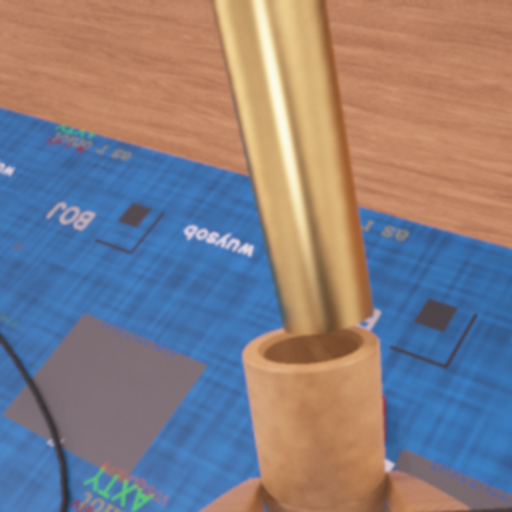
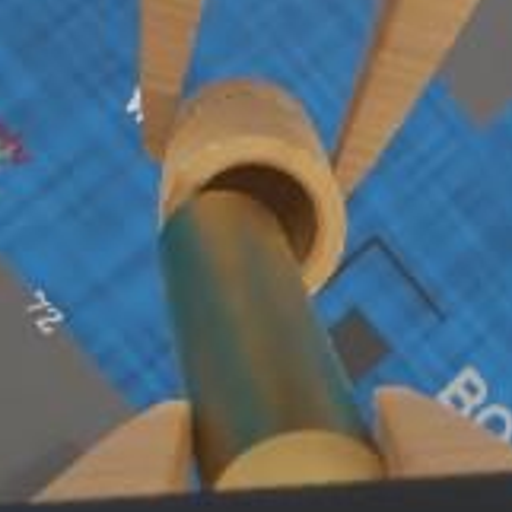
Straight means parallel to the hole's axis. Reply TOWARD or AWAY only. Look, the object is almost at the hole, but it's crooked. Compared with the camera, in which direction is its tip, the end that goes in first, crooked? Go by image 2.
TOWARD

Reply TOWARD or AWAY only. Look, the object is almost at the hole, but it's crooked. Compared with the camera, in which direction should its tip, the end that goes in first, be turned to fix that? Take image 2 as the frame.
AWAY

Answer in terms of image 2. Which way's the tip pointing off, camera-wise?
Toward the camera.

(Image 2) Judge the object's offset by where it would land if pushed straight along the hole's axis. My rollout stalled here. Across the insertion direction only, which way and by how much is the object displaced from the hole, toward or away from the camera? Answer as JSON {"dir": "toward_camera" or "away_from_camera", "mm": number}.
{"dir": "away_from_camera", "mm": 1.7}

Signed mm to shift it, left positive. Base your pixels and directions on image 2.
-4.8 mm

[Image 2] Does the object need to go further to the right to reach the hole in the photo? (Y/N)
Y

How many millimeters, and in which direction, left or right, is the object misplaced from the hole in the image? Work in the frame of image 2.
4.8 mm, left

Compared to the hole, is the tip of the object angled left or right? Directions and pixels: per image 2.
Left.

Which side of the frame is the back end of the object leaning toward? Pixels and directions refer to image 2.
Right

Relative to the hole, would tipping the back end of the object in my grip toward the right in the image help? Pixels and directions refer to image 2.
No
